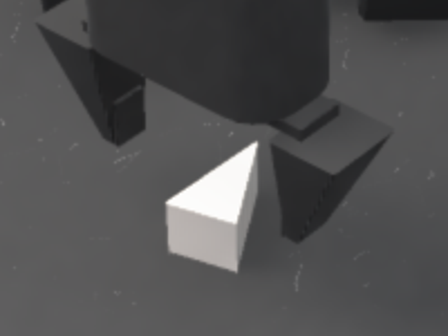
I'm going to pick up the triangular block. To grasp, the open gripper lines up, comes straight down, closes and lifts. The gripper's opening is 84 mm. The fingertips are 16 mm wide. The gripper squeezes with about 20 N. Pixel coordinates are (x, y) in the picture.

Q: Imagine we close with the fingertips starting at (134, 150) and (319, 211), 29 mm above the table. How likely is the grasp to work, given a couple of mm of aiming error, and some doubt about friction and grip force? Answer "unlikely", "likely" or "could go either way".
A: unlikely
